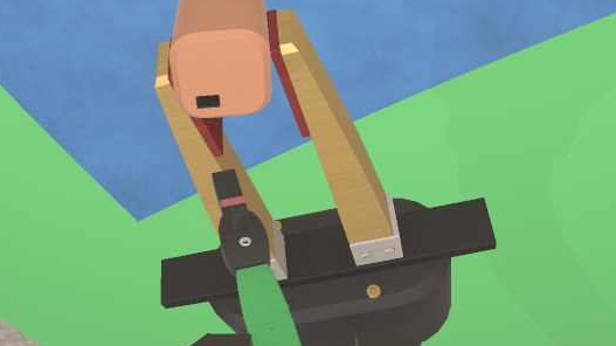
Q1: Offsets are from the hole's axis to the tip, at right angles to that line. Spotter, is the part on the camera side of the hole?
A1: No

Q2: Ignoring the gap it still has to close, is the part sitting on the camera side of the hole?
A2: No

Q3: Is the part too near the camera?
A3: No

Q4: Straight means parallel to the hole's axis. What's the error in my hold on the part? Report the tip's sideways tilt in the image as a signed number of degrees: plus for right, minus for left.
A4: -11°

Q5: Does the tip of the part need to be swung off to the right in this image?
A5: Yes.

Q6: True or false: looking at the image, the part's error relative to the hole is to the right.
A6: True

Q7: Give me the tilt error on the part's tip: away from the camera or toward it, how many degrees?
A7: Away from the camera, 3°

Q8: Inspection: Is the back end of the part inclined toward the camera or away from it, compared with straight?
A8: The back end is inclined 3° toward the camera.
